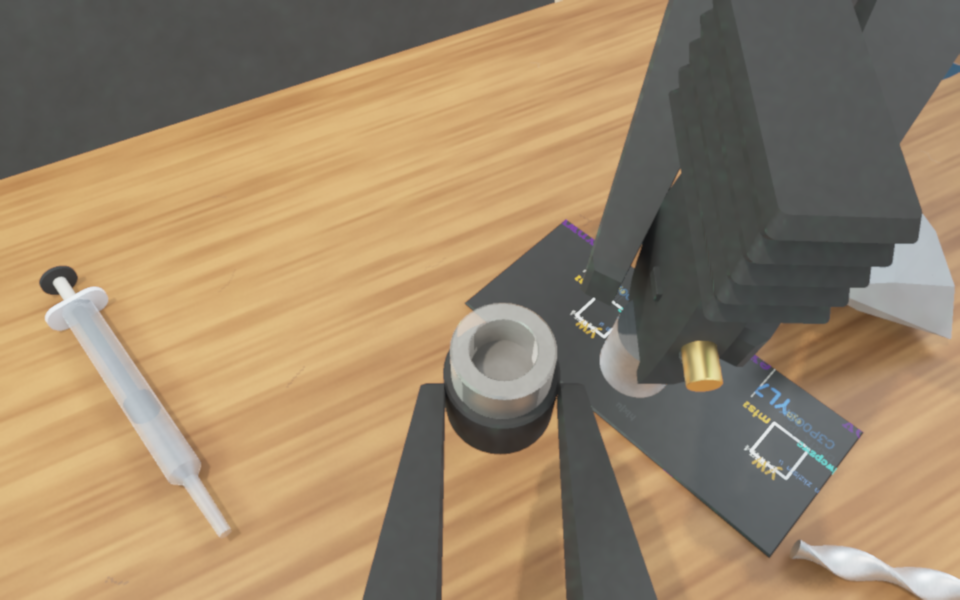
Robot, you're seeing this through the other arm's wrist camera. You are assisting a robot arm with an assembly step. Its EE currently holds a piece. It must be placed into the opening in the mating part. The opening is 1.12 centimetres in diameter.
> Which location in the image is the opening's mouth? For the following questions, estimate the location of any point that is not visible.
[503, 348]
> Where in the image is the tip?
[634, 364]
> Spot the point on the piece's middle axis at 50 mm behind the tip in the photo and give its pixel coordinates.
[796, 114]
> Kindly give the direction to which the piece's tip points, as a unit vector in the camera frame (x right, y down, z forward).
[-0.05, 0.46, 0.89]
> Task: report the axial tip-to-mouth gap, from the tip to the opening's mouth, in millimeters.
16.8 mm
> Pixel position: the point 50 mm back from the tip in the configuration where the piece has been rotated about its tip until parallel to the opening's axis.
[756, 95]
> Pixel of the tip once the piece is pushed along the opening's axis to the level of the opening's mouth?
[614, 409]
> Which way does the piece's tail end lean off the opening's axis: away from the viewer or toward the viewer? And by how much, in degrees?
toward, 1°
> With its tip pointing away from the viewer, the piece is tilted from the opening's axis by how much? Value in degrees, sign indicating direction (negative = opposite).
1
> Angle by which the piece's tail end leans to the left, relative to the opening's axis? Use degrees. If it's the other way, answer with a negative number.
-4
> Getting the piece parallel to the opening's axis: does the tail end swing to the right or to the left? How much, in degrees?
left, 4°
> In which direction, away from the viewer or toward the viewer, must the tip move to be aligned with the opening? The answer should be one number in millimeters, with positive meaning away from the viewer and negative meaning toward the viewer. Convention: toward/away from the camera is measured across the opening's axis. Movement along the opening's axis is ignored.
5.6
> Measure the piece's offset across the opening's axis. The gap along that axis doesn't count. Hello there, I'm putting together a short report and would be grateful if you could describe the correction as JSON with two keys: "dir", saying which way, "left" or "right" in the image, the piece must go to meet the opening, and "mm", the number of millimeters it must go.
{"dir": "left", "mm": 19.4}
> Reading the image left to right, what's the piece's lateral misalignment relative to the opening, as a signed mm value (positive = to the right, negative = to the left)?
+19.4 mm
